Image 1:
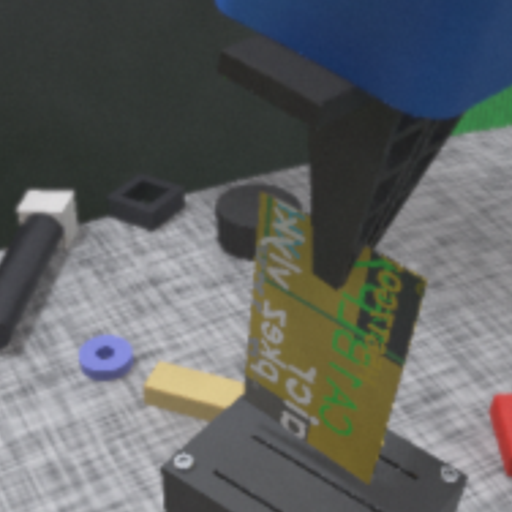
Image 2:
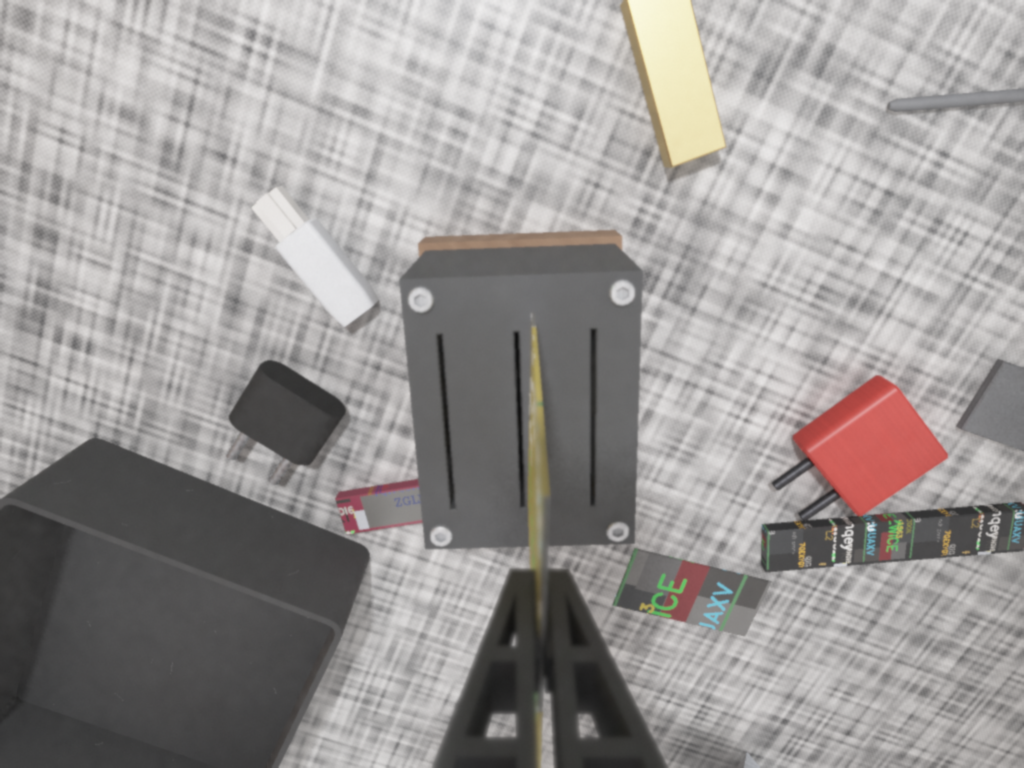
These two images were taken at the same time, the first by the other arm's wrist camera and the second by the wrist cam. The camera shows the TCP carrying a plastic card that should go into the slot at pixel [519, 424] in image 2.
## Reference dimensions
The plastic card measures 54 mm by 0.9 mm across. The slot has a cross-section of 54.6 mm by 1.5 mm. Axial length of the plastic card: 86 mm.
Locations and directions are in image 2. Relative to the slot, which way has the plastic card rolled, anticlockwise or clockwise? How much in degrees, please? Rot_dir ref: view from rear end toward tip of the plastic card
2.5 deg clockwise

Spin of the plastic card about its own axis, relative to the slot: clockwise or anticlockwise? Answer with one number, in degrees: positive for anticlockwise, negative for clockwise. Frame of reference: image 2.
-2.5

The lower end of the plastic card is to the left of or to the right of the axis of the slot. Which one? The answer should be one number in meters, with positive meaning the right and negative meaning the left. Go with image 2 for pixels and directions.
0.003

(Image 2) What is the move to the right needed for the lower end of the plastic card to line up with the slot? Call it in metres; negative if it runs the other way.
-0.003

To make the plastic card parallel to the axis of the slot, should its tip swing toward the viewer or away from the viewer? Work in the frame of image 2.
Away

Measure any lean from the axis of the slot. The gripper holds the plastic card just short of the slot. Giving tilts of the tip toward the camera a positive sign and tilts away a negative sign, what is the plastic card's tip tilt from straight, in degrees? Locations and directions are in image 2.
+2.9°

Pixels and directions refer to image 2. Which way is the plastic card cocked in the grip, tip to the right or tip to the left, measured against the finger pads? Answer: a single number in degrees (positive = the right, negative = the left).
0.4

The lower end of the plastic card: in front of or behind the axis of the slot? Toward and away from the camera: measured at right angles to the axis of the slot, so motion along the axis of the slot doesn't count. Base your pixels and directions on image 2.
In front

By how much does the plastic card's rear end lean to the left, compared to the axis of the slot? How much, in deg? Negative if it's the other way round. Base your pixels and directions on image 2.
0.0
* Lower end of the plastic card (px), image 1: [305, 440]
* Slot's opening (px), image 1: [316, 474]
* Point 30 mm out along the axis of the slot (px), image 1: [325, 412]
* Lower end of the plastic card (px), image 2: [531, 408]
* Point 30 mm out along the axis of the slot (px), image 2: [519, 473]
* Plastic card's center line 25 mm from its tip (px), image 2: [533, 453]
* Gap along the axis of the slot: 0.009 m
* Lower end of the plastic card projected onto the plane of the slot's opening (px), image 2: [530, 397]
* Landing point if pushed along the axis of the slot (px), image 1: [303, 456]
